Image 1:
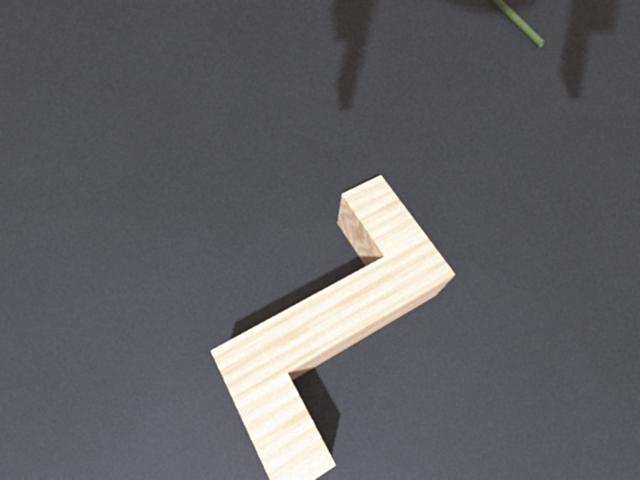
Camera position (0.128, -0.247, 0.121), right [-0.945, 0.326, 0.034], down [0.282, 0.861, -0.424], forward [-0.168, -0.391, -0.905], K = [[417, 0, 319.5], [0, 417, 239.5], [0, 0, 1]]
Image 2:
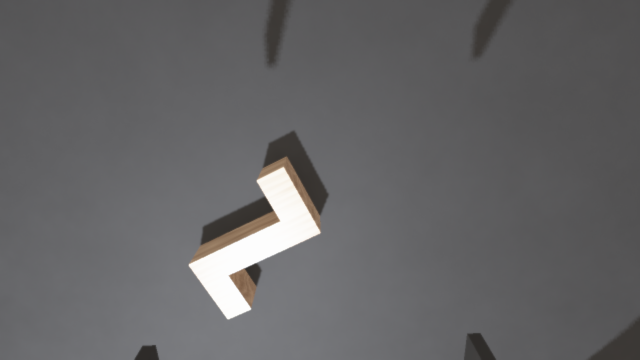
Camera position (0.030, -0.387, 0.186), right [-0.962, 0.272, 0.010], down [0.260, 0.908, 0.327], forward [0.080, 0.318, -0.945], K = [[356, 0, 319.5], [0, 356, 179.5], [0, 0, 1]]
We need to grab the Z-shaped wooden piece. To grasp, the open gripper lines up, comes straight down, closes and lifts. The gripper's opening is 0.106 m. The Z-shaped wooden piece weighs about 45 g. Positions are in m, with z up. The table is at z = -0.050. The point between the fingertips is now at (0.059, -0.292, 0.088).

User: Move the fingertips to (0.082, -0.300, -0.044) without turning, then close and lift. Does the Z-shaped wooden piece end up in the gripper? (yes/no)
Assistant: yes

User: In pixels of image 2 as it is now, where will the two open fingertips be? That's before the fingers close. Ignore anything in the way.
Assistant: (203, 207) and (355, 201)

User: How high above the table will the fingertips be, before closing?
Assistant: 0.006 m
